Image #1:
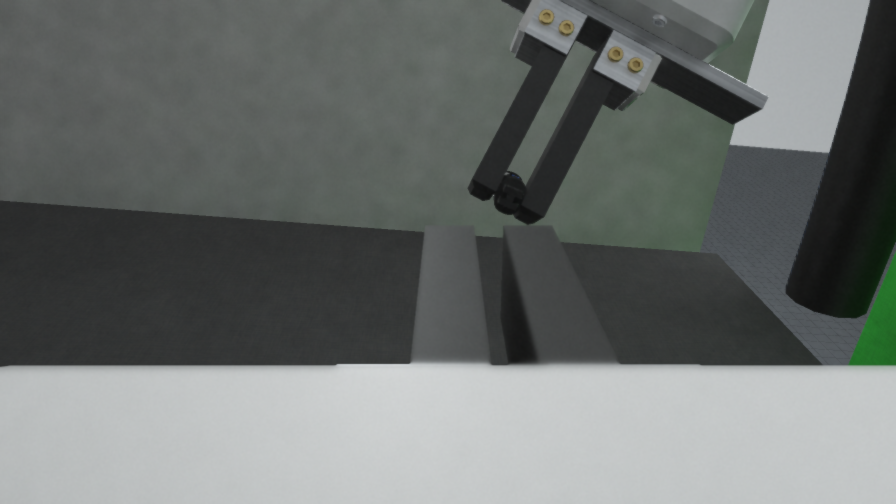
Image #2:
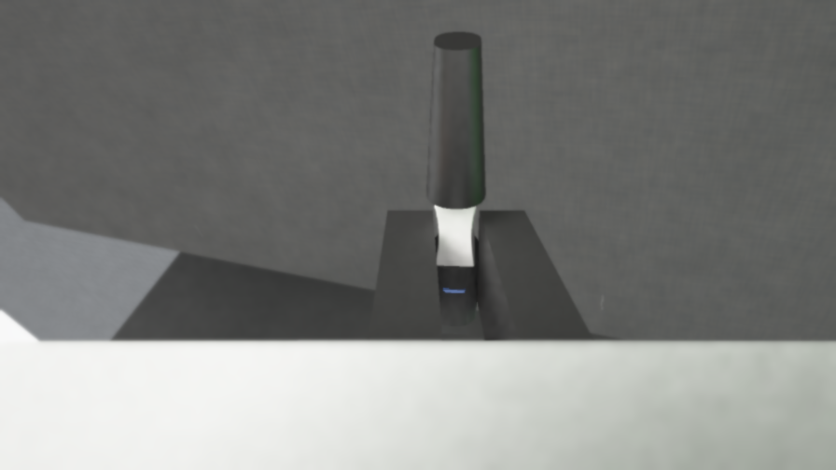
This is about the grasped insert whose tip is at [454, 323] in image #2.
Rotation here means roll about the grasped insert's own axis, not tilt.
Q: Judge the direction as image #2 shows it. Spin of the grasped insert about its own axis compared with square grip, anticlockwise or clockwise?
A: Clockwise
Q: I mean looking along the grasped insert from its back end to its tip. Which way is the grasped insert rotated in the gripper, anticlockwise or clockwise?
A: Clockwise
